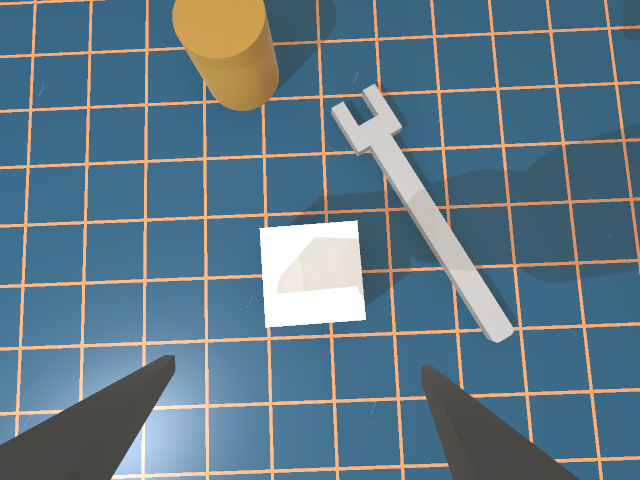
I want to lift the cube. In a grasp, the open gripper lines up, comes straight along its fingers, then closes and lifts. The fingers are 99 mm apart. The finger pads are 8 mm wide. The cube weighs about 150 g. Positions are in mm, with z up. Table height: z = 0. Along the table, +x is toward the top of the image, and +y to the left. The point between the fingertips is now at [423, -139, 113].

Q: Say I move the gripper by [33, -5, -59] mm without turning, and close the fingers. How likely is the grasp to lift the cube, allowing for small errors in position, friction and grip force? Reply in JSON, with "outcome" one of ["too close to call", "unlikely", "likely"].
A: {"outcome": "too close to call"}

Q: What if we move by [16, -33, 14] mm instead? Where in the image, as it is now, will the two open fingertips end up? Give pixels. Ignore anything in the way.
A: [251, 326] and [521, 337]

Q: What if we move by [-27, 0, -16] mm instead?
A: [186, 419] and [414, 429]

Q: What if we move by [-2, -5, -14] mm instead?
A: [197, 361] and [424, 370]

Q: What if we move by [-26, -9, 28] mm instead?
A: [166, 460] and [473, 475]

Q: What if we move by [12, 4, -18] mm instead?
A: [183, 327] and [402, 336]

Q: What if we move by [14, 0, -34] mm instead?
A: [202, 319] and [403, 327]

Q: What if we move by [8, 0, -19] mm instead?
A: [192, 336] and [410, 345]

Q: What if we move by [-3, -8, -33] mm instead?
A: [217, 354] and [421, 363]
